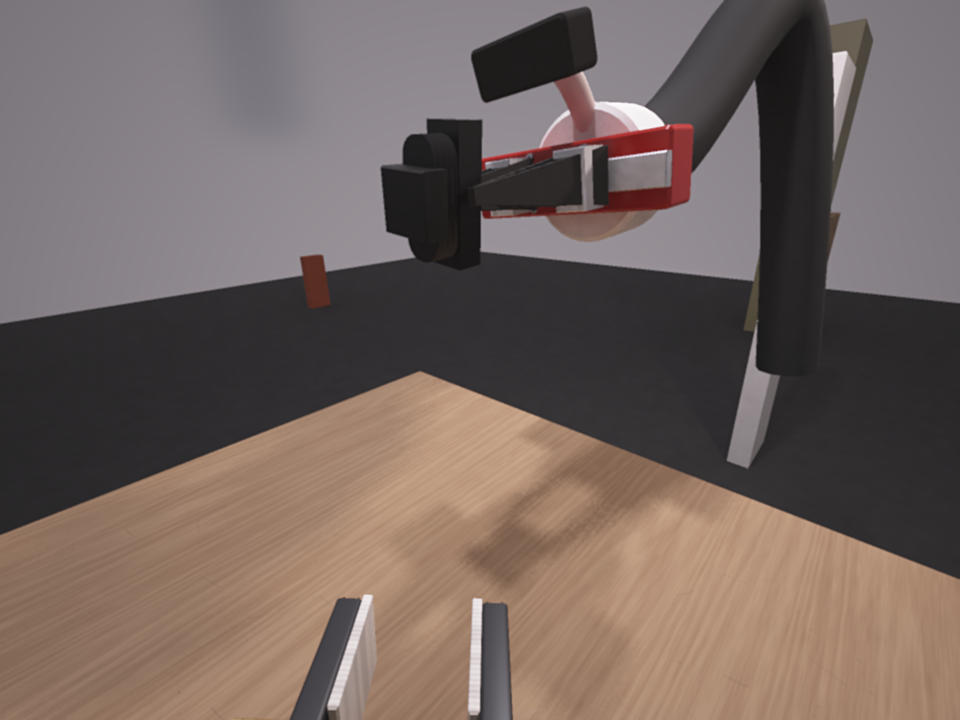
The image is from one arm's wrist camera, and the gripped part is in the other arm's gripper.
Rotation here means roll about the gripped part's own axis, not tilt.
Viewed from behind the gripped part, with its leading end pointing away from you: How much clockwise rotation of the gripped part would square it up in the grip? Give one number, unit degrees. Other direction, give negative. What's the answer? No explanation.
11
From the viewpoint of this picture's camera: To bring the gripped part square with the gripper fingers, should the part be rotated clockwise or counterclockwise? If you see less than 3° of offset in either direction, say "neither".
counterclockwise
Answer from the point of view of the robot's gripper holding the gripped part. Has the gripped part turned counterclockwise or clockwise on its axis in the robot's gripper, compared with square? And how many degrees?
11° counterclockwise
